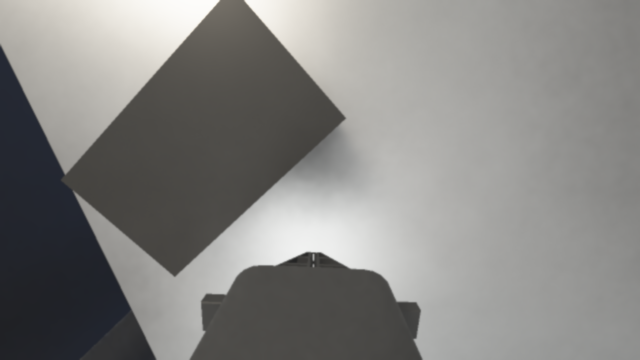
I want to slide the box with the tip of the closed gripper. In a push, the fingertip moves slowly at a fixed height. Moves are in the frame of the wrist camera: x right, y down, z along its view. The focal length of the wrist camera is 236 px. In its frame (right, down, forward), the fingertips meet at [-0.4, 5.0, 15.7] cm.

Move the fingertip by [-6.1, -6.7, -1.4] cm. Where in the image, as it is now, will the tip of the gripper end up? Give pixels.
[212, 152]

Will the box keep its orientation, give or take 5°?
Yes
